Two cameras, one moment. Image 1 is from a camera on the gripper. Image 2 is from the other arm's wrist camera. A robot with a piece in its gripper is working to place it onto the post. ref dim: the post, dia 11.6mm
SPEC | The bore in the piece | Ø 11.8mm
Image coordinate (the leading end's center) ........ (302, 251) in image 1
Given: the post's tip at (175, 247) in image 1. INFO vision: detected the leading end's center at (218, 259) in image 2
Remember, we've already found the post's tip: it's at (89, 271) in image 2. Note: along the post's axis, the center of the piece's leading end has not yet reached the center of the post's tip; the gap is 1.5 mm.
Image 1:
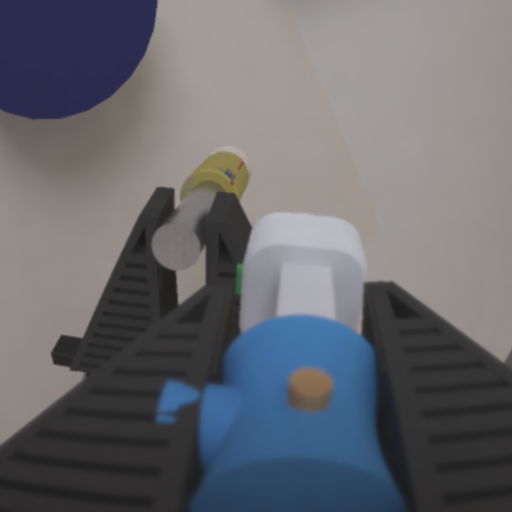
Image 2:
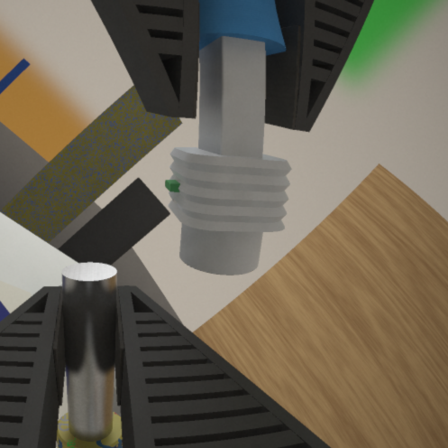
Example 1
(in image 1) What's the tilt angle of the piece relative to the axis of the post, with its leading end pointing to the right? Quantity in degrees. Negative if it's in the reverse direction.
-1.0
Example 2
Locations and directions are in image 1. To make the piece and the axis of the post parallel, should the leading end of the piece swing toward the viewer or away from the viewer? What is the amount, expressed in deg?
away, 3.7°
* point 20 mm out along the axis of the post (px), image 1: (152, 282)
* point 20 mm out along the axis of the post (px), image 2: (88, 174)
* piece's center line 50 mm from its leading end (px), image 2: (229, 28)
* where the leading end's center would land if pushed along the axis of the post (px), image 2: (218, 266)
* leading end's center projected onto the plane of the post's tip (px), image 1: (302, 248)
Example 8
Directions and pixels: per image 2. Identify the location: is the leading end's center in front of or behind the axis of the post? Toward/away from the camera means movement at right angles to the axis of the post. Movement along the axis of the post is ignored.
behind
